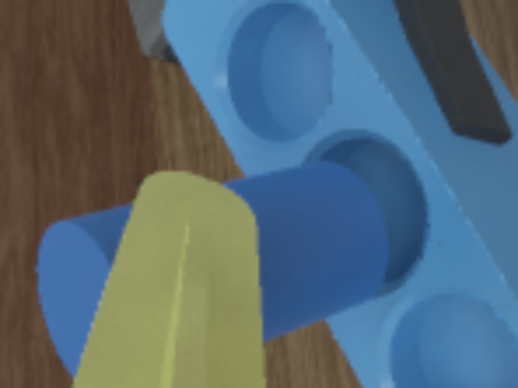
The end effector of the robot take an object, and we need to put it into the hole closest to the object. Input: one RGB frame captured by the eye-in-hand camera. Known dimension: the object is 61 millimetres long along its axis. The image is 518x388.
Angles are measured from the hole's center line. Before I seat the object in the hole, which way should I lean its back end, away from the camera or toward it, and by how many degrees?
Toward the camera, by 7 degrees.
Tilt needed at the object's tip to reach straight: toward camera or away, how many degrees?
Away, 7°
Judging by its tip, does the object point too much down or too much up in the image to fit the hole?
up
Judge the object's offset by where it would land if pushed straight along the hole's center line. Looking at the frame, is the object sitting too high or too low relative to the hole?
Too low
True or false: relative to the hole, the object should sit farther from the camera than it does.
False
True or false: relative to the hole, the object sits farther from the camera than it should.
True
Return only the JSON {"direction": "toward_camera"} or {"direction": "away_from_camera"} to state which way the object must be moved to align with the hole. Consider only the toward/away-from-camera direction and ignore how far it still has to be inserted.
{"direction": "toward_camera"}
